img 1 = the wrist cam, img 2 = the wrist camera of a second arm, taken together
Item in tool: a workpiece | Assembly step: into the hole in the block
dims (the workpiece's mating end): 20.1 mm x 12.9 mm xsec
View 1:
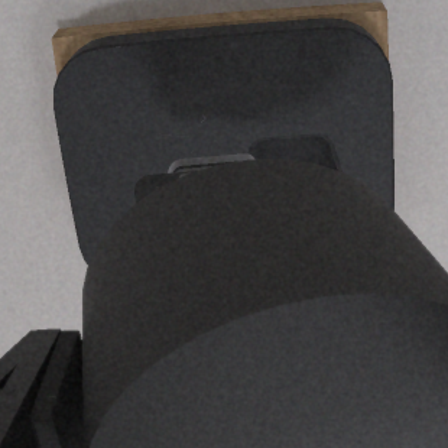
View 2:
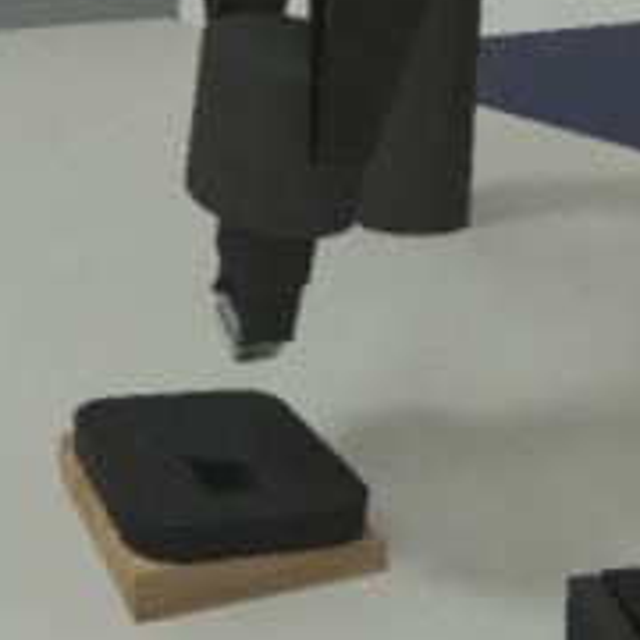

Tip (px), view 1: [212, 186]
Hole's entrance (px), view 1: [292, 170]
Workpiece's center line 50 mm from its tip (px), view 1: [273, 346]
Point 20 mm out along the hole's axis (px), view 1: [298, 210]
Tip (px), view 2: [248, 343]
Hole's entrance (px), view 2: [227, 472]
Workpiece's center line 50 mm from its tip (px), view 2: [281, 142]
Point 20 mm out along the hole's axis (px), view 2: [233, 391]
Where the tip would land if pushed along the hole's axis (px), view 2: [240, 443]
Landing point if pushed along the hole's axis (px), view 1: [217, 137]

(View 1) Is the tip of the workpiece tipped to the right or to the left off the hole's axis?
Left

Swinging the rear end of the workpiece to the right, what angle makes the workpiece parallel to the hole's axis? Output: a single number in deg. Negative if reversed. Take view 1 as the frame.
-11

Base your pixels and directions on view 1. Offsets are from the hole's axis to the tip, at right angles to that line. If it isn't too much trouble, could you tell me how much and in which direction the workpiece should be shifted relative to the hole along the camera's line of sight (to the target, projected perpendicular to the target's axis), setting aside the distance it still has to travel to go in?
7.7 mm away from the camera

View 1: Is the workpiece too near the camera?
Yes

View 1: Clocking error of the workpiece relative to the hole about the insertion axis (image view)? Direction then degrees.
CW 4 deg

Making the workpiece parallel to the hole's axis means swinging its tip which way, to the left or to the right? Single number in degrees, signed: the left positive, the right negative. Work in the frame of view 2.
-4

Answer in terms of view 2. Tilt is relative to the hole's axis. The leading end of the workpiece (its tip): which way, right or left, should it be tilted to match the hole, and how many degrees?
Right, 4°

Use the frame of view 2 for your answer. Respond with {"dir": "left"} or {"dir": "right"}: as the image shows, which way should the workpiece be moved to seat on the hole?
{"dir": "left"}

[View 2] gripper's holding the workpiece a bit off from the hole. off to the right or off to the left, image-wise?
to the right
